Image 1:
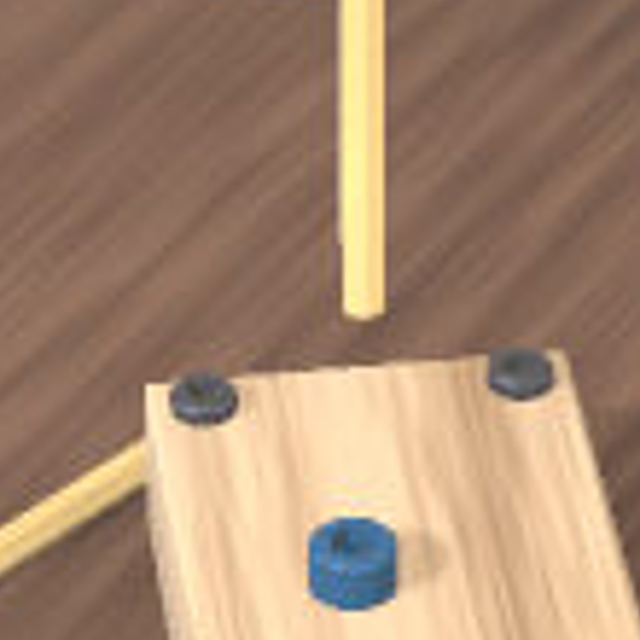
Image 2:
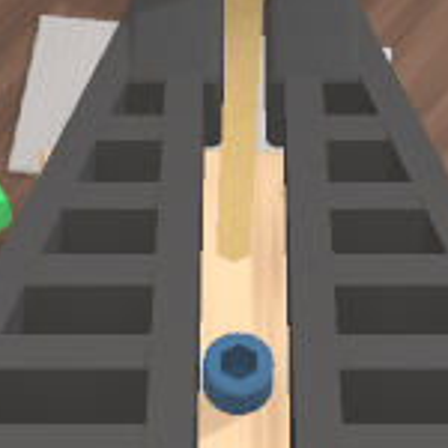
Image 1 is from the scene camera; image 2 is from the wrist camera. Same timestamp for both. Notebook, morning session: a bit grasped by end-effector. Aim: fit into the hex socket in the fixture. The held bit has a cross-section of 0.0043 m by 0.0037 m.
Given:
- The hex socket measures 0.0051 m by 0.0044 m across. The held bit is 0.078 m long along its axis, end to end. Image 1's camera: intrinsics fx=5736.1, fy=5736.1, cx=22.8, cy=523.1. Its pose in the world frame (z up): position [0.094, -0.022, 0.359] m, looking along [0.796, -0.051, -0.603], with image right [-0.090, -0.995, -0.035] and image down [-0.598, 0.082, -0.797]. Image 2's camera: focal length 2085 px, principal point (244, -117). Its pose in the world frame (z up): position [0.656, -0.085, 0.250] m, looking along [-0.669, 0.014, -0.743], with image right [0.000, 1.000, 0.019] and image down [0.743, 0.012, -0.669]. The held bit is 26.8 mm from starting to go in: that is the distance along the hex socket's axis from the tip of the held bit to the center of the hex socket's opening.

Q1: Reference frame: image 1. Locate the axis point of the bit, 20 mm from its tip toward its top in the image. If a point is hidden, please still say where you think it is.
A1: (362, 131)
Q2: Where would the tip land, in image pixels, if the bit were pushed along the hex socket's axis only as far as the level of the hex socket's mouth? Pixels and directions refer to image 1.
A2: (363, 535)
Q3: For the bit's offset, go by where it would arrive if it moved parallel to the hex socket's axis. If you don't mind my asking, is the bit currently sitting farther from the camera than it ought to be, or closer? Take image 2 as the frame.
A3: closer
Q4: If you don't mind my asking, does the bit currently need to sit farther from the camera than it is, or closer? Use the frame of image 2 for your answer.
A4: farther
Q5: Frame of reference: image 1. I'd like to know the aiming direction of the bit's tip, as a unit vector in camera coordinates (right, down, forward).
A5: [0.04, 0.78, 0.62]
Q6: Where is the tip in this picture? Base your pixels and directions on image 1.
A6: (363, 307)
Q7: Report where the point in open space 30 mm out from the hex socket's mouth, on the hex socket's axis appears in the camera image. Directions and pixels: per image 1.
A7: (353, 285)
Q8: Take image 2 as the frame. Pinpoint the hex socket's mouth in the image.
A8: (238, 362)
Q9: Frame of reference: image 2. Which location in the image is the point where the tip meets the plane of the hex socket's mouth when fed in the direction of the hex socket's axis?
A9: (230, 367)
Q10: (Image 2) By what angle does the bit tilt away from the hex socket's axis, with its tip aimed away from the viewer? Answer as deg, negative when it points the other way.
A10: -1
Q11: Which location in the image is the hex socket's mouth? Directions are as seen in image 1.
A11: (353, 541)
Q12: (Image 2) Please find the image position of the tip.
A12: (233, 248)
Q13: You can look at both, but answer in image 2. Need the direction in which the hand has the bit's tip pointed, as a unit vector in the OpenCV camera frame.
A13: [-0.03, 0.69, 0.73]
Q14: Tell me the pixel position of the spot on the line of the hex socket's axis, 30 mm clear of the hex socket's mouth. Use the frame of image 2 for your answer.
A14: (243, 226)
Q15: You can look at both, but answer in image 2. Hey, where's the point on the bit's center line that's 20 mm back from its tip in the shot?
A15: (237, 141)
